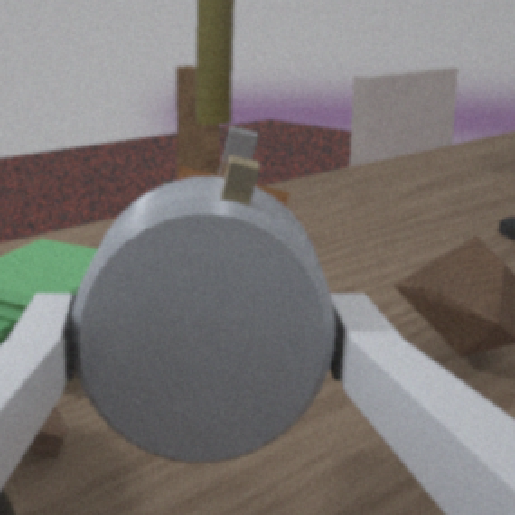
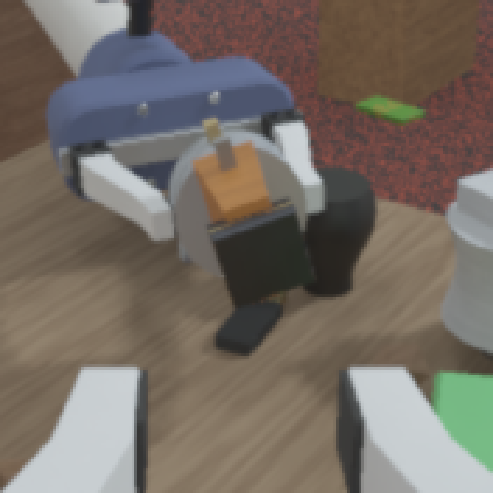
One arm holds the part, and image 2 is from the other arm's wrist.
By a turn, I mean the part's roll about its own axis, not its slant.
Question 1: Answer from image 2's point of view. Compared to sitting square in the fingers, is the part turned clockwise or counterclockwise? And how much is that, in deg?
Counterclockwise, 13°

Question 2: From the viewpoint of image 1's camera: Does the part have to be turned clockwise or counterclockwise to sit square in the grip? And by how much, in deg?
Counterclockwise, 13°

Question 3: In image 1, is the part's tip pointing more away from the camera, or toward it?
Away
